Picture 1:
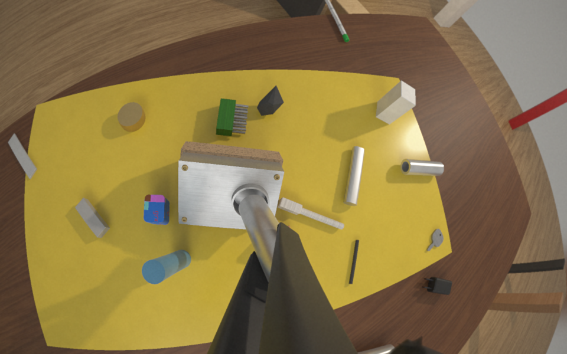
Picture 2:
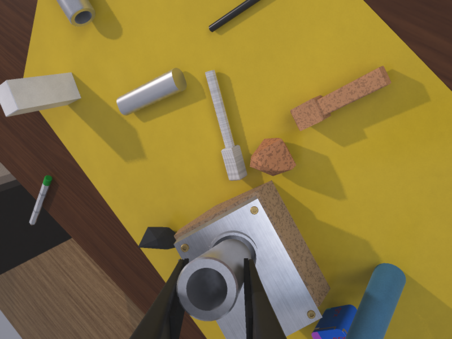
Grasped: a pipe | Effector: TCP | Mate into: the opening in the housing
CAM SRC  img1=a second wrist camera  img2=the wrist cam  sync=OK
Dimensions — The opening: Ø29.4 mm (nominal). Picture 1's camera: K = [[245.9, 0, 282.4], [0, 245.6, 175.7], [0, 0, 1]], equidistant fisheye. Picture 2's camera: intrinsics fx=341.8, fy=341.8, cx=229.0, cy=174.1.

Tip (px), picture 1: (252, 207)
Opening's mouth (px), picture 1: (250, 204)
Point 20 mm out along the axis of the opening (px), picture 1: (252, 217)
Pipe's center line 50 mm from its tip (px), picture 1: (271, 244)
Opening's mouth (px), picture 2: (232, 258)
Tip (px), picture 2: (231, 258)
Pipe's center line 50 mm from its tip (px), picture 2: (219, 273)
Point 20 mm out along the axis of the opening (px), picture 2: (232, 268)
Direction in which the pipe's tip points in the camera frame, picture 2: [0.12, 0.10, 0.99]
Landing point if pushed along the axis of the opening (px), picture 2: (232, 256)
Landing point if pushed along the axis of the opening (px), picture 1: (252, 204)

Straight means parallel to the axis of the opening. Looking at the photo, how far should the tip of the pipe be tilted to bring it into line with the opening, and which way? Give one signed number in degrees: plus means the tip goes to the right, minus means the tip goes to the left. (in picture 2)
-6°

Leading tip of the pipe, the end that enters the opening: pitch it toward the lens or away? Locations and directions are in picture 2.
Toward the lens

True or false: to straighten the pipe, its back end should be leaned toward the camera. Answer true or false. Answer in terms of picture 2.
false
